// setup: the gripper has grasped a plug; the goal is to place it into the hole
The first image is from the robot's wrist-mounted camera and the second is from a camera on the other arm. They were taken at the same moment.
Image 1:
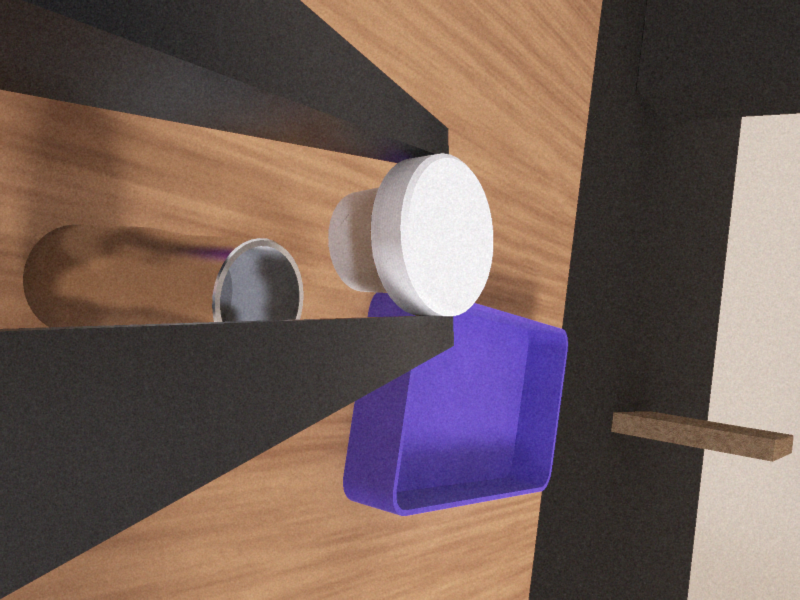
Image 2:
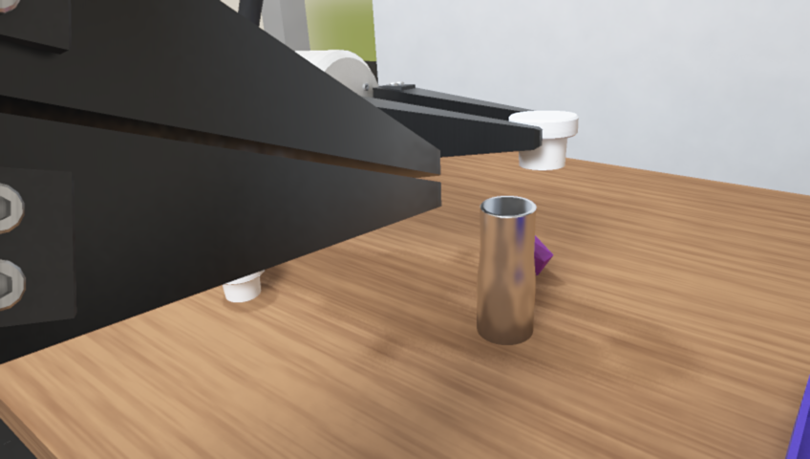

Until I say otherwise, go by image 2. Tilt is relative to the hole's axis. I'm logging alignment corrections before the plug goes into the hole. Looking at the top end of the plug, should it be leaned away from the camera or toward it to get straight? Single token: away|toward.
toward

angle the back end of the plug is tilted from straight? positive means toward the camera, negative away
-6°
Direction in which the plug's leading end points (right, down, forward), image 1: [-0.79, 0.01, 0.61]
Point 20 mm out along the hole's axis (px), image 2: (508, 168)
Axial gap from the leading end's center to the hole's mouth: 18.9 mm
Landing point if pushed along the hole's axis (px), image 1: (301, 239)
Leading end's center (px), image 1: (362, 241)

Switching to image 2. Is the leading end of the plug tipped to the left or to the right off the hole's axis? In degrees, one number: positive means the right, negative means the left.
1
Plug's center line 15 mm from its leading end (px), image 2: (542, 135)
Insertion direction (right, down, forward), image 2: [0.05, 0.91, 0.42]
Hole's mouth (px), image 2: (507, 205)
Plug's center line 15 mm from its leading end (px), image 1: (415, 237)
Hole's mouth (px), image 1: (262, 300)
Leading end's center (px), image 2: (541, 164)
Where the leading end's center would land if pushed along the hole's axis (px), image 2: (540, 199)
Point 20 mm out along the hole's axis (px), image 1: (328, 307)

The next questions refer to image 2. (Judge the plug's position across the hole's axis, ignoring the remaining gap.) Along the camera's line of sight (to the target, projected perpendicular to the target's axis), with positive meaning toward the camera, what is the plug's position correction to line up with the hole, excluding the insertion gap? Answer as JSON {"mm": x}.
{"mm": 10.0}

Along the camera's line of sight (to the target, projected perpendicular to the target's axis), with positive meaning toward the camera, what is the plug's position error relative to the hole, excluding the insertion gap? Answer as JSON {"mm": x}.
{"mm": -10.0}

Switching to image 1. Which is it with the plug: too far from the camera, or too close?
Too far from the camera, 11.5 mm.
